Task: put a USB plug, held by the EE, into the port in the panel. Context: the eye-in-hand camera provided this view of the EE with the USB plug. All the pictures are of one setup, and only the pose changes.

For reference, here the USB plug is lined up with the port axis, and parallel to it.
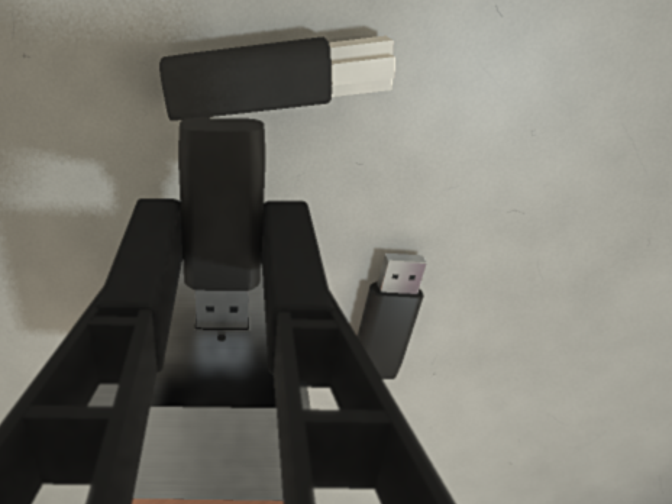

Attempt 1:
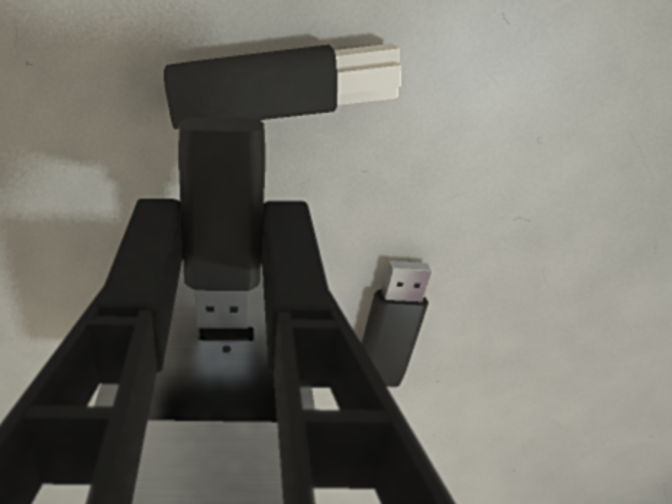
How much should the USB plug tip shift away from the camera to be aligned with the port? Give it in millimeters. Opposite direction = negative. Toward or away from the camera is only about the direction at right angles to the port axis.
-2.1

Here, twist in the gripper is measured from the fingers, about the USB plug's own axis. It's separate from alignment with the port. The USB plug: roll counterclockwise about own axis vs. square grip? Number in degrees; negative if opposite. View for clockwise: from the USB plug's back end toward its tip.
0
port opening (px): (227, 333)
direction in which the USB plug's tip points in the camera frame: [-0.01, 0.86, 0.51]

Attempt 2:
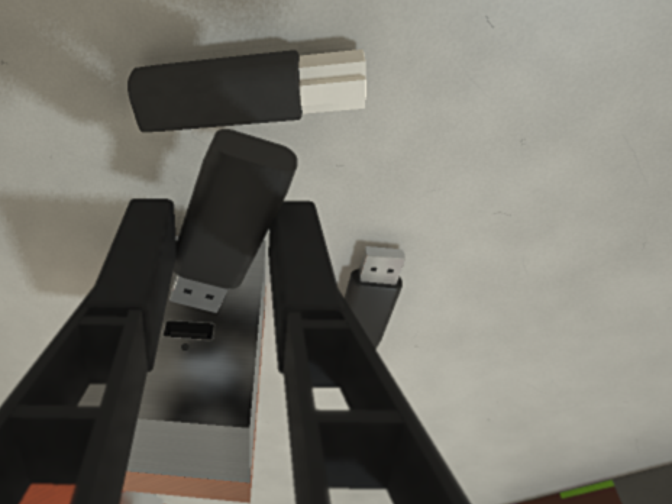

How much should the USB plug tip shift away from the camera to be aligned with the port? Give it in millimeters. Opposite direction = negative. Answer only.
-0.4

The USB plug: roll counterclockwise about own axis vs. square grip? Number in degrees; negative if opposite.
-4
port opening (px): (188, 330)
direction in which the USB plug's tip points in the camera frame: [-0.29, 0.64, 0.71]

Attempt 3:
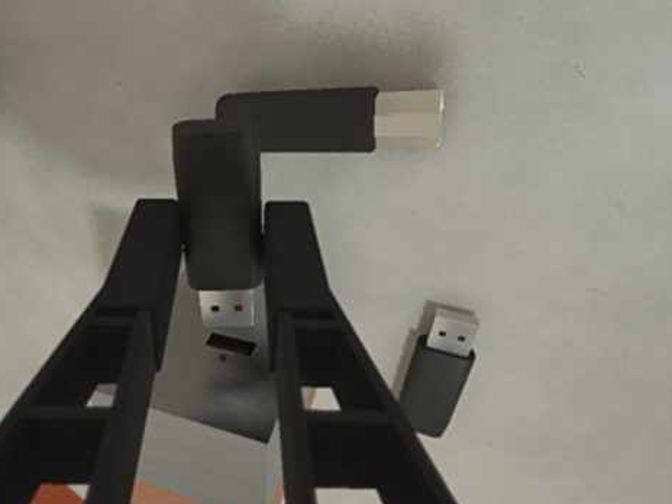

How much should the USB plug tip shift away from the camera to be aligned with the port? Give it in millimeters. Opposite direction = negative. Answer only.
4.6

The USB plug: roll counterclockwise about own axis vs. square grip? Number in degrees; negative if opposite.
0
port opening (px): (230, 344)
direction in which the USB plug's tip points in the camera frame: [0.05, 0.84, 0.53]

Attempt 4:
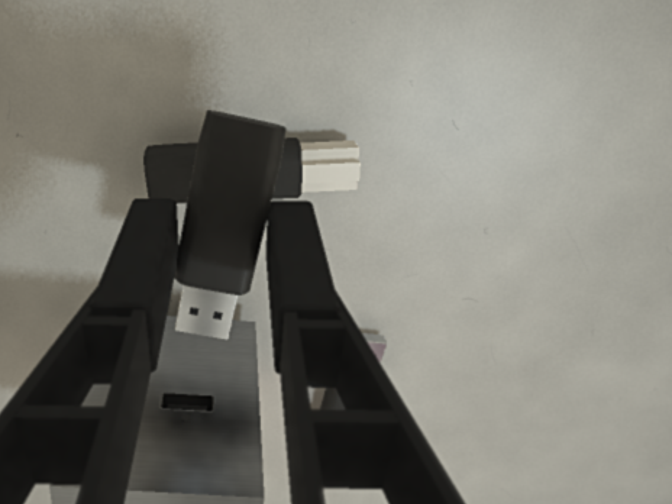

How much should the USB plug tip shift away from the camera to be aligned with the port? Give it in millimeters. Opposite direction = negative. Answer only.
0.8

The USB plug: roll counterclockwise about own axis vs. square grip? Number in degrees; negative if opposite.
1
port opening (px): (187, 402)
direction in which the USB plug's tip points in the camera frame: [-0.21, 0.92, 0.33]

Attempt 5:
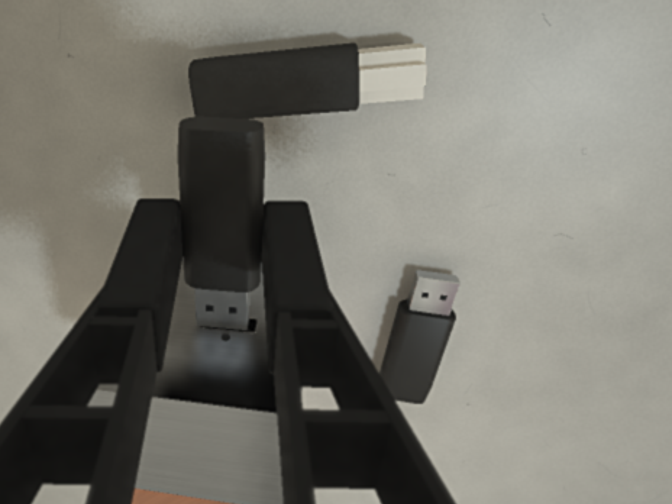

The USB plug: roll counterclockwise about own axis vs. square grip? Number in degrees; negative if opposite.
-7
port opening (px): (229, 323)
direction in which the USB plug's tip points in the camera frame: [-0.01, 0.86, 0.51]

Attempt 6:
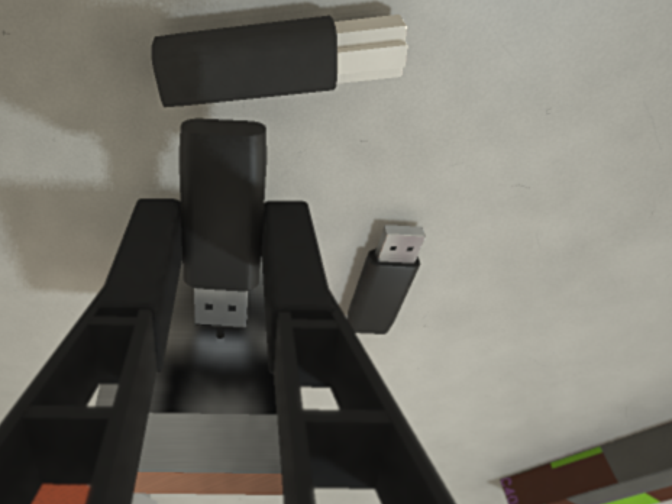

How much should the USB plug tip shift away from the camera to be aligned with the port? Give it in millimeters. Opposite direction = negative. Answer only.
2.3

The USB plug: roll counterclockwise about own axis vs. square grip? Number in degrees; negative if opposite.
-4
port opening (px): (221, 317)
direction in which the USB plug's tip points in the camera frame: [-0.03, 0.83, 0.55]

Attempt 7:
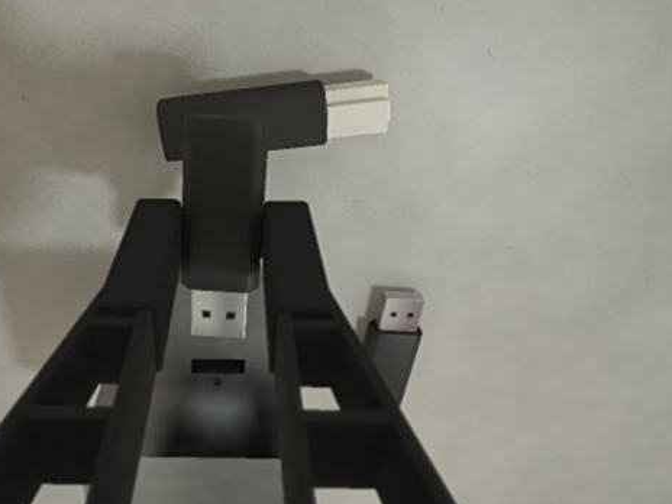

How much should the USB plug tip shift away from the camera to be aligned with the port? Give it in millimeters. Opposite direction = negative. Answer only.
-1.5

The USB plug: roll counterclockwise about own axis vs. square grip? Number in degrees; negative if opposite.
-3
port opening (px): (218, 366)
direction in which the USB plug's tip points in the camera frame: [-0.04, 0.94, 0.34]
